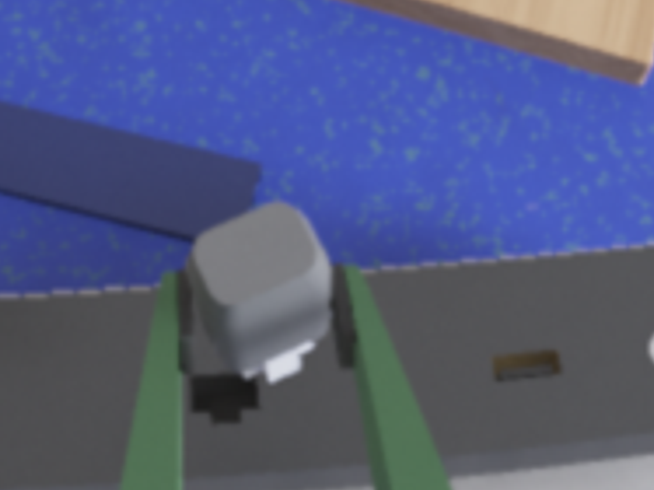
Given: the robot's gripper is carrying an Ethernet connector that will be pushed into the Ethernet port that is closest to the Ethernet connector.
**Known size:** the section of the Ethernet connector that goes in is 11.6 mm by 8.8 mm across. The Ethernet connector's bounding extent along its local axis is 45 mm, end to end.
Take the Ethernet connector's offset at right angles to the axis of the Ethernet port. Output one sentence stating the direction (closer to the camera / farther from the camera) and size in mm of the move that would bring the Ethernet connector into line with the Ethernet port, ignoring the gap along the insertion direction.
Move it 1.3 mm closer to the camera.
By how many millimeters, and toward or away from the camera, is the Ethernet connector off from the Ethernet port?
1.3 mm away from the camera.
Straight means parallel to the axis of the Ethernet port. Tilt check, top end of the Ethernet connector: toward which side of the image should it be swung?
Right
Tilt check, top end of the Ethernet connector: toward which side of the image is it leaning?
Left
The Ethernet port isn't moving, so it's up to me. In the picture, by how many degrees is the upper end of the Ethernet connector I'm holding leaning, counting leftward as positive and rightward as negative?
3°
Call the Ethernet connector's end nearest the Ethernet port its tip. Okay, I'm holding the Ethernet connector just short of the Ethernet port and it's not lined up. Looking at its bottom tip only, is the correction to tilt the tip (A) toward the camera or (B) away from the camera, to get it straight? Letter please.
A
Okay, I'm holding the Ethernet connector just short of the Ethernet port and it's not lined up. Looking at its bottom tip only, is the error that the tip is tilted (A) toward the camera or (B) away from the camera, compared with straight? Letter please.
B
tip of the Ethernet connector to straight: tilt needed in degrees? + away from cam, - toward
-2°
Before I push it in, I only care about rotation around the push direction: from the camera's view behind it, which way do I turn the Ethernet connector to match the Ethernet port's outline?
Clockwise
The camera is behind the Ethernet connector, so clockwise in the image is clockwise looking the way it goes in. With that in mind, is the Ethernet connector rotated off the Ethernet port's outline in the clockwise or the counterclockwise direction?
It's rotated off in the counterclockwise direction.
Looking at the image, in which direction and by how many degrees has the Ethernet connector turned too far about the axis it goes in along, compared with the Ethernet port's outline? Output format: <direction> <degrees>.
counterclockwise 20
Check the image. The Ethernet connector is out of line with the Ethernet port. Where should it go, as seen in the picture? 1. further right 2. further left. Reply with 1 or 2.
2
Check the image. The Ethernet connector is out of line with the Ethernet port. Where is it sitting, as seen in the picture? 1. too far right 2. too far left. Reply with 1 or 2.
1
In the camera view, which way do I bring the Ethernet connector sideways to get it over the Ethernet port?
To the left
